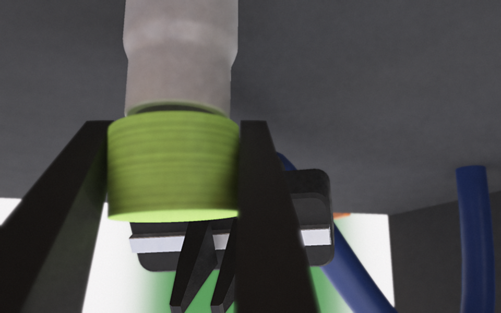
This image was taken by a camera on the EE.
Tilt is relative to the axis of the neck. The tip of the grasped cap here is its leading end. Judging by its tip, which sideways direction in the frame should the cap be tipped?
Right

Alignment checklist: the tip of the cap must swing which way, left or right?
right

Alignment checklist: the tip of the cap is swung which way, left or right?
left

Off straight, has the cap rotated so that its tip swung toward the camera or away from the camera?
Toward the camera
